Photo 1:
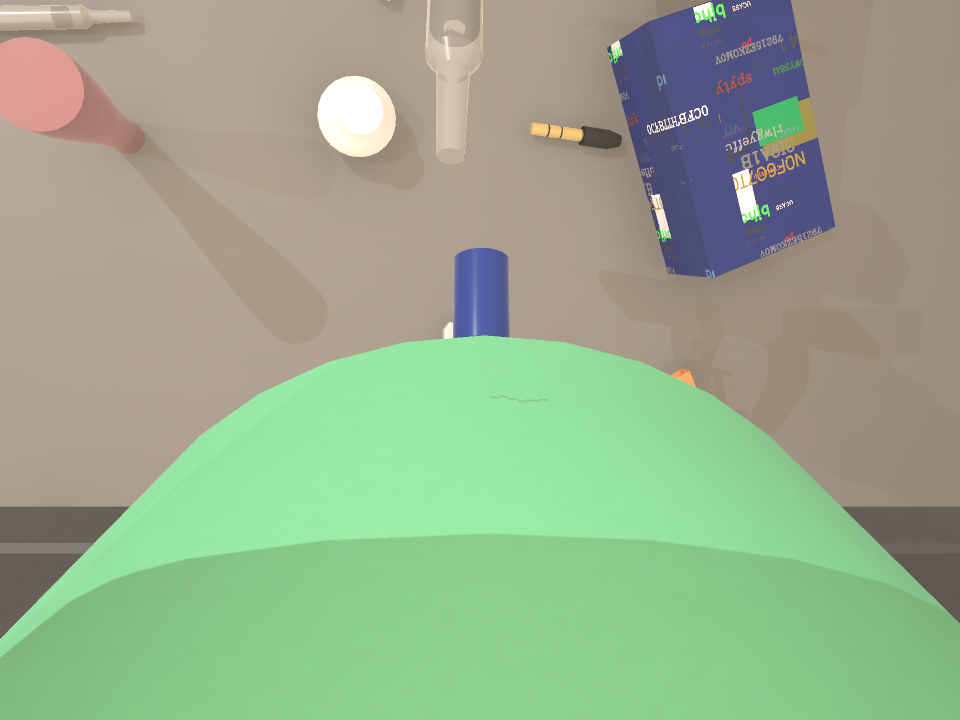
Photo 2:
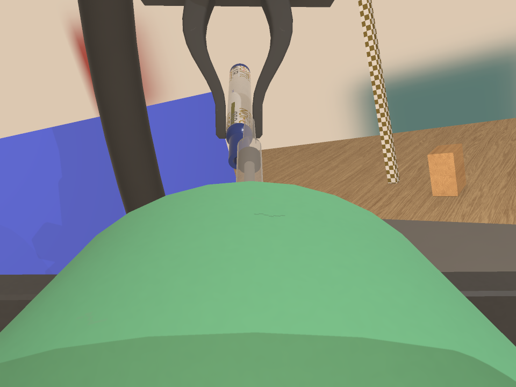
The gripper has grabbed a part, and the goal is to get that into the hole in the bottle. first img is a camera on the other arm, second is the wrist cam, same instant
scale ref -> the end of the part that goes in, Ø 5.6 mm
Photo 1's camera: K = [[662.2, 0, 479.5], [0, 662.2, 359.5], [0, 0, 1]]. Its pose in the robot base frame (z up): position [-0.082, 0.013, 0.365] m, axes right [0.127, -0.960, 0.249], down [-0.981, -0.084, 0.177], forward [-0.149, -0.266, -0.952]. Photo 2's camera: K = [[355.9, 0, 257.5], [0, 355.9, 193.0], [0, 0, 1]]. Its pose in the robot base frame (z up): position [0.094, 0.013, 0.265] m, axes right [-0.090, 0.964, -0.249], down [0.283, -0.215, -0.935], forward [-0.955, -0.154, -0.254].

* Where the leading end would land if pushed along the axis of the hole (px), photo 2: (249, 114)
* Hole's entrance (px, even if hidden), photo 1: (481, 260)
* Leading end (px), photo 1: (450, 156)
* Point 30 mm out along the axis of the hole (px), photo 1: (481, 131)
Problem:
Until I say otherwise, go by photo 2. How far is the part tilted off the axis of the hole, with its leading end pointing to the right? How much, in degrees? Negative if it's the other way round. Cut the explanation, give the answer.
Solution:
+1
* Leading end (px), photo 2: (249, 121)
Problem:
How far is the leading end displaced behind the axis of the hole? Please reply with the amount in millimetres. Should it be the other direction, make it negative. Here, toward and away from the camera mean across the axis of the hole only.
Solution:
-26.6
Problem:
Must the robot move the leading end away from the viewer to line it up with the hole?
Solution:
Yes
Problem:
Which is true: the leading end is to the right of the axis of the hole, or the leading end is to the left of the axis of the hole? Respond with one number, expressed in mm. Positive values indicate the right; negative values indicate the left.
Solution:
+4.9
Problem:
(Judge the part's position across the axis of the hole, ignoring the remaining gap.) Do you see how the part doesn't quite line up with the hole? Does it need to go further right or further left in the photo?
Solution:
It needs to go further left.
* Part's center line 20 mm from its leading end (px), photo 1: (453, 55)
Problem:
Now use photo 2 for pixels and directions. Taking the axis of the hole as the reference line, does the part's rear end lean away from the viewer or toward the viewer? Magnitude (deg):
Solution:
0°
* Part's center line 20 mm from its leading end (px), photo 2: (249, 147)
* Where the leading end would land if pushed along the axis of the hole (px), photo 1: (450, 186)
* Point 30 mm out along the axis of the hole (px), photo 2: (238, 202)
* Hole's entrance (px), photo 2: (239, 161)
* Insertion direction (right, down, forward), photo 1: [0.00, 0.95, -0.30]
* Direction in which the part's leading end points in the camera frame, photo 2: [-0.02, -0.68, 0.74]
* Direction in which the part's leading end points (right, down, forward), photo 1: [-0.01, 0.95, -0.30]
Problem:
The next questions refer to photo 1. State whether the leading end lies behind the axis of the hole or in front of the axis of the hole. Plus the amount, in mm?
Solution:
26.5 mm in front
